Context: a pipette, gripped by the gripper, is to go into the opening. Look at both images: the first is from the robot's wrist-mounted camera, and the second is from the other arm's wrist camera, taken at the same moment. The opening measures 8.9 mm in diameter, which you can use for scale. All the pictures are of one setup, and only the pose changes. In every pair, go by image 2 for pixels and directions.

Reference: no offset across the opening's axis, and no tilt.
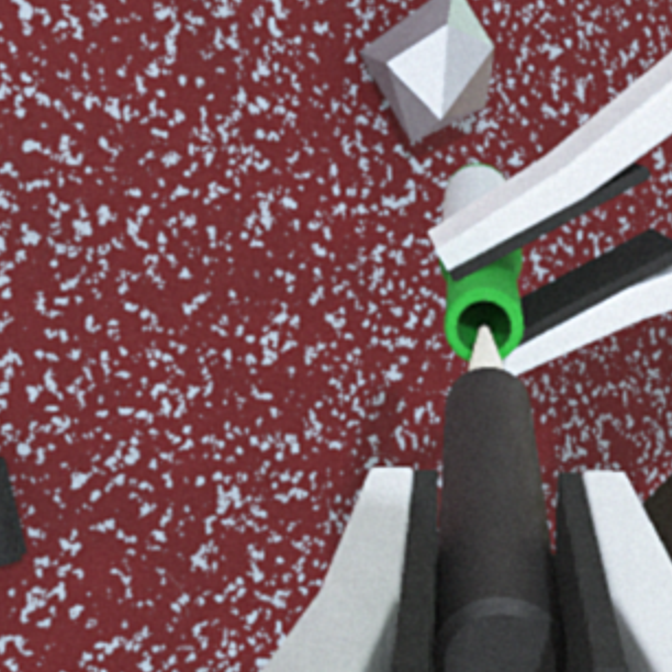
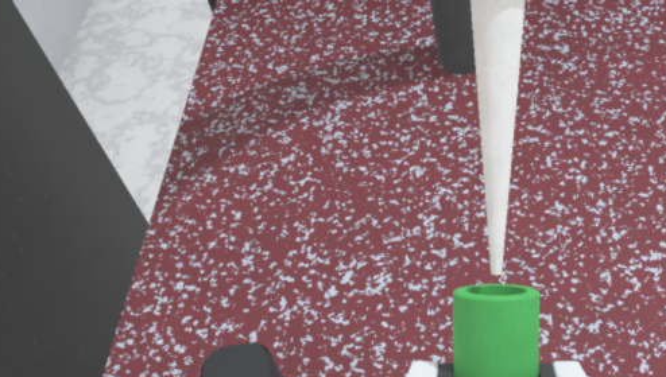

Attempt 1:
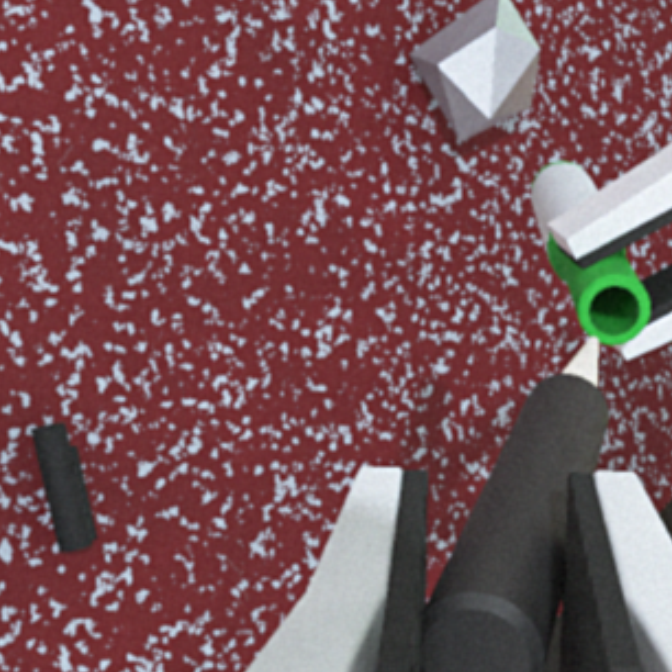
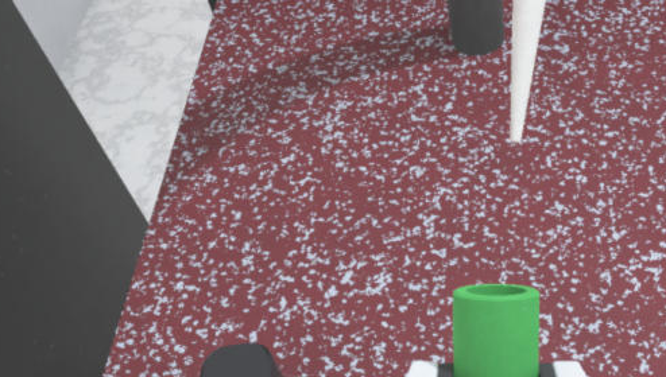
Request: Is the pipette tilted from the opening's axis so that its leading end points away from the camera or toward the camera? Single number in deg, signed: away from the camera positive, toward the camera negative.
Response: -9.1
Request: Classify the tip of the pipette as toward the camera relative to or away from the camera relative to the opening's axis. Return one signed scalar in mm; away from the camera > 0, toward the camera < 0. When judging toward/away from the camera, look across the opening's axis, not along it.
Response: +5
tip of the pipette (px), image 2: [515, 141]
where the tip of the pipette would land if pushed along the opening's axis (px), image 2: [513, 285]

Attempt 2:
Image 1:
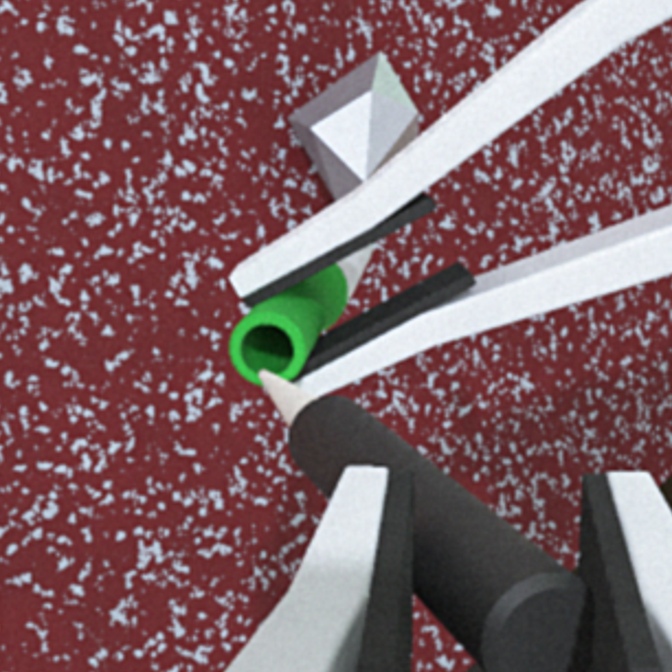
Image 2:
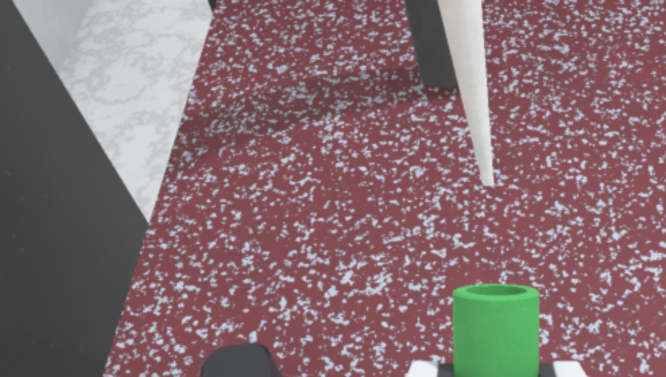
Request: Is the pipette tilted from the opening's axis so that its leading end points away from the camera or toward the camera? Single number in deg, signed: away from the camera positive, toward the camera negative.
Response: +19.1
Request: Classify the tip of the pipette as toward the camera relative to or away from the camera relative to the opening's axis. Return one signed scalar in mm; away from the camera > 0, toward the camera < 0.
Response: -1
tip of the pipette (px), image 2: [488, 183]
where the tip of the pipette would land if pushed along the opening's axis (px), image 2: [487, 291]

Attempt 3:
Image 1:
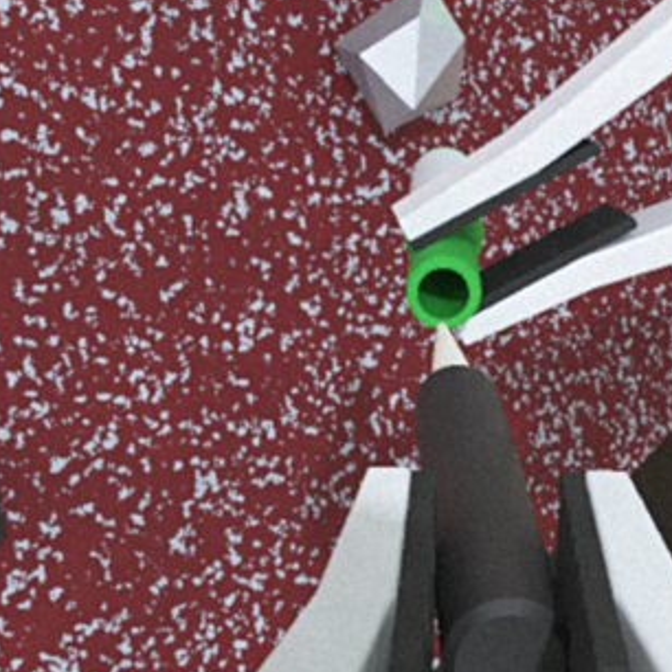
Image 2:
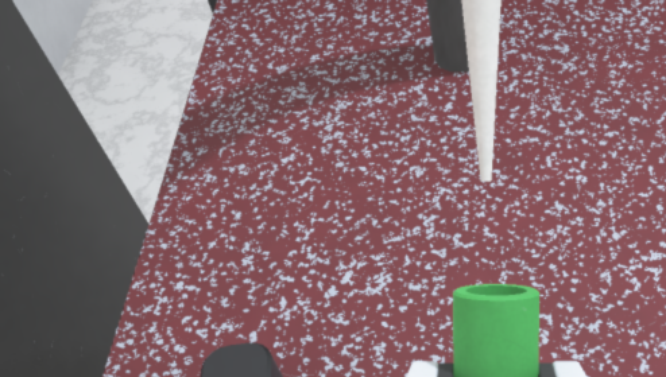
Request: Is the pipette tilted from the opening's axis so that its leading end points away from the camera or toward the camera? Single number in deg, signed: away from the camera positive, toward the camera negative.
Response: +2.7
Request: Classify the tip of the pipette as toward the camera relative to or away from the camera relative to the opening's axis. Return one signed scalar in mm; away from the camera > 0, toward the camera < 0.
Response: +1
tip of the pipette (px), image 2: [486, 180]
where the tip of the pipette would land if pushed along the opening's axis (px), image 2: [485, 289]

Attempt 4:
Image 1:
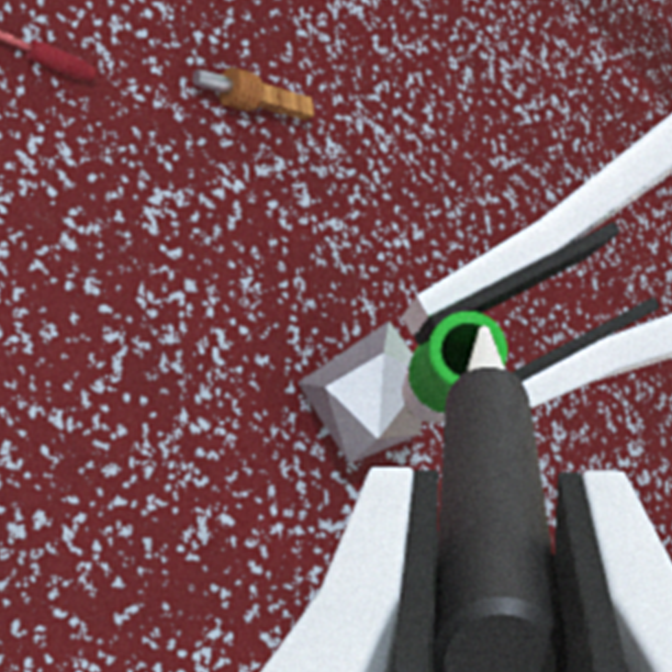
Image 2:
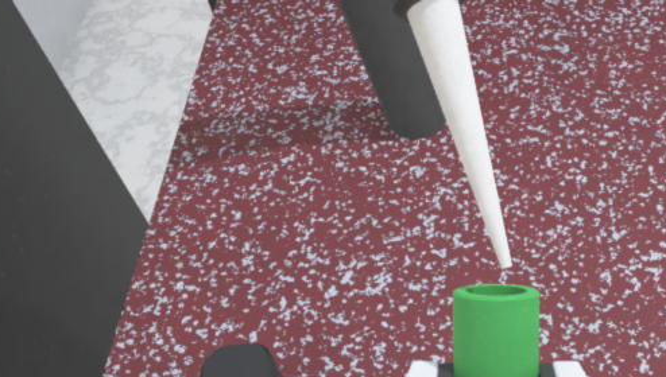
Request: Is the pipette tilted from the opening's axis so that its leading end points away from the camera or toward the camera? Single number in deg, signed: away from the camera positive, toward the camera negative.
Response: -12.5
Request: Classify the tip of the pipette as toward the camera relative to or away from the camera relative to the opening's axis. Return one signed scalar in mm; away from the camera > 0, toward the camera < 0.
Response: -3
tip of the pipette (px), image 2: [506, 267]
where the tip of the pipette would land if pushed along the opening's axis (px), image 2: [506, 294]
